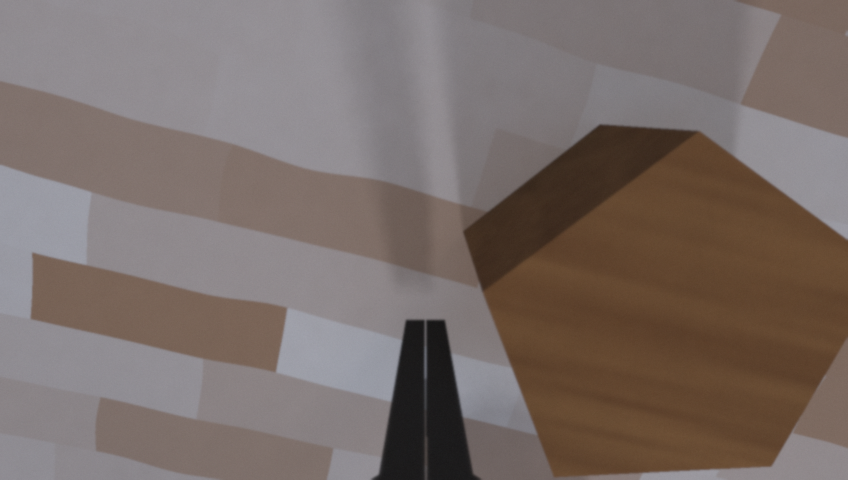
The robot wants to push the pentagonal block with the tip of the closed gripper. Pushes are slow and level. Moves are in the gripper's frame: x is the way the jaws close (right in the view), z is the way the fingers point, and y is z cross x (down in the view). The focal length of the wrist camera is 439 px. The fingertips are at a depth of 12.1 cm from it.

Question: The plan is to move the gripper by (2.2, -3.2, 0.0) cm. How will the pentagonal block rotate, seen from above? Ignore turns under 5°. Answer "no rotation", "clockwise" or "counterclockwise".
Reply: clockwise
